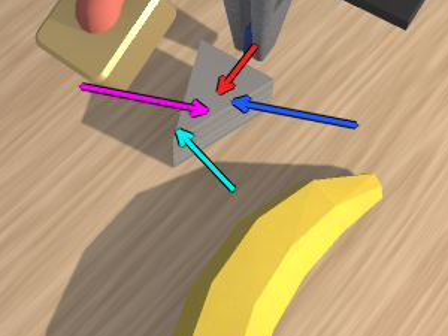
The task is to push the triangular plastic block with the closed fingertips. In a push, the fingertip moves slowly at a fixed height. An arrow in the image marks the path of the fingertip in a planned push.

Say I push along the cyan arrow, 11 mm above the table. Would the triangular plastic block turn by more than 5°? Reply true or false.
true
